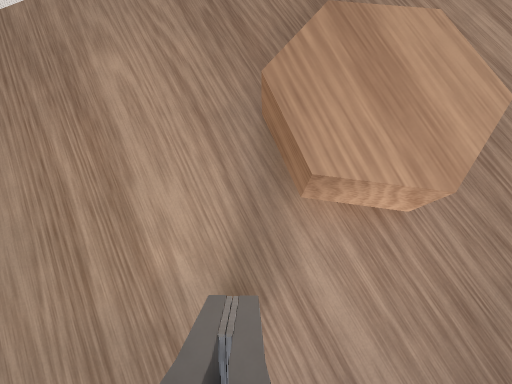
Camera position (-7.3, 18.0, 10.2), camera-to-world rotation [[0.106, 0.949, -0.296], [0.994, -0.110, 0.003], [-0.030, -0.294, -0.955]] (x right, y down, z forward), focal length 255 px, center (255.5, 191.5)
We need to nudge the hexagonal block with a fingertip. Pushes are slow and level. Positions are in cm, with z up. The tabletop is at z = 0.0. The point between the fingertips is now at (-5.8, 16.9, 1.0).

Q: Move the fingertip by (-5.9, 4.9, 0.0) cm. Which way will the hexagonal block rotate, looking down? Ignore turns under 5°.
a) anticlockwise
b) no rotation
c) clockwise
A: b

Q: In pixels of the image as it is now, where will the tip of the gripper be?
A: (345, 143)

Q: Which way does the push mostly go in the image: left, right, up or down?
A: up

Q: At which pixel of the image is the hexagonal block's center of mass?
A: (368, 106)

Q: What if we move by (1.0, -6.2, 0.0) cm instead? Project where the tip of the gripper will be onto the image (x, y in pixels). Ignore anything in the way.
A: (39, 378)
